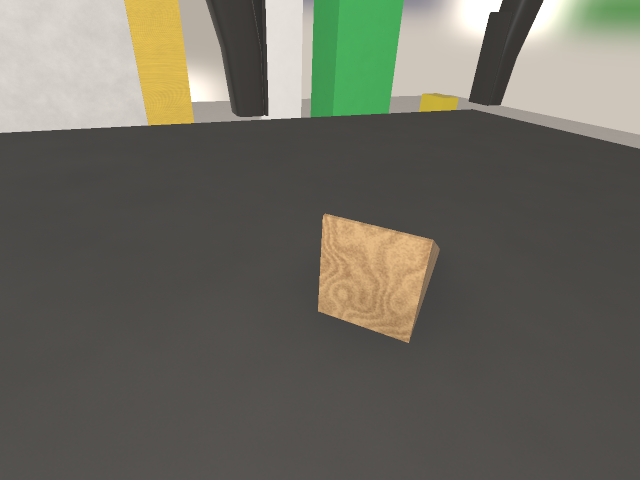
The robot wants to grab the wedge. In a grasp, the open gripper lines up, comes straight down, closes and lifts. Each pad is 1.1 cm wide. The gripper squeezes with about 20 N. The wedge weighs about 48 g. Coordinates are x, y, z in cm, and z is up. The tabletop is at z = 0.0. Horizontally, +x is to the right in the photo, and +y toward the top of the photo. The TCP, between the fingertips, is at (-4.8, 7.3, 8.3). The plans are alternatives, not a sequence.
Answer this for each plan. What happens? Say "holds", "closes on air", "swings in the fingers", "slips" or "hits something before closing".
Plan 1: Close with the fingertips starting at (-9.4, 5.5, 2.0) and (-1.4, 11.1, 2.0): slips
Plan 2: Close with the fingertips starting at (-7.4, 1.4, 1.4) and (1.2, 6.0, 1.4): slips
